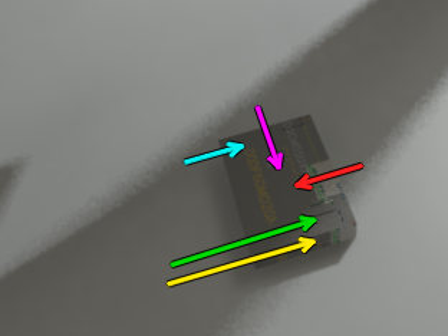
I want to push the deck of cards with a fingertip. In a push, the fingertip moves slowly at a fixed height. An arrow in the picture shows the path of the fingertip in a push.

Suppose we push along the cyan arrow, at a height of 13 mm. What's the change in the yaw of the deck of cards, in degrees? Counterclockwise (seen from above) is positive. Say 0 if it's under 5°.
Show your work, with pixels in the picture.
The push goes from [186, 162] to [241, 146].
In the picture, it goes mostly right.
The center of mass is at [284, 186]. Projected to the push's height, it's at [283, 182].
The push's line passes above the center of mass.
Pushing right, above the center of mass, turns it clockwise.
Answer: -17
